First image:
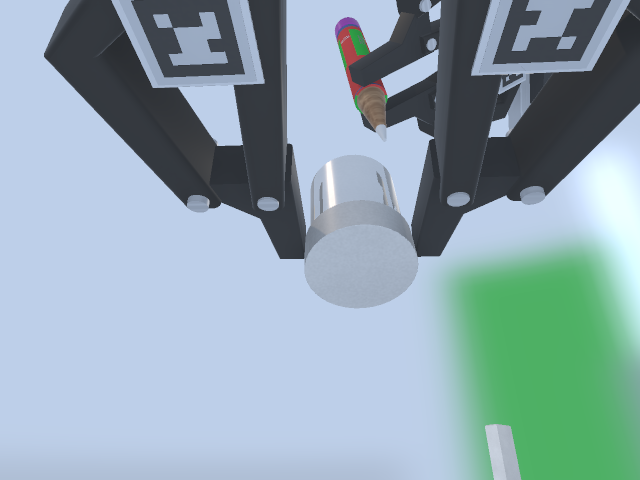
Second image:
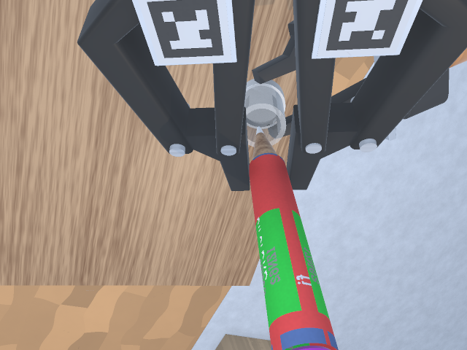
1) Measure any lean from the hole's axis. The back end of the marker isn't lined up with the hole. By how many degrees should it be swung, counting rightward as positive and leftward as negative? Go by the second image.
-5°
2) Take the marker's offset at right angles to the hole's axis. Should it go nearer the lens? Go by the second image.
No
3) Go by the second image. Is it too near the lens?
Yes
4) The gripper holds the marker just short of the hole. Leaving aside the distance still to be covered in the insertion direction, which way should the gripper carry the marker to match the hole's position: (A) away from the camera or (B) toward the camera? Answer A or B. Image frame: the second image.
A
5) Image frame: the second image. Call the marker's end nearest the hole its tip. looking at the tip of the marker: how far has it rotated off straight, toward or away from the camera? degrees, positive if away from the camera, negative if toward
-3°
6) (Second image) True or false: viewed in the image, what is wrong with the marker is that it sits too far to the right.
False
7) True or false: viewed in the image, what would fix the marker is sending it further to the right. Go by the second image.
True
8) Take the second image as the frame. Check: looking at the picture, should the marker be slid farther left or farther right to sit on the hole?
Farther right
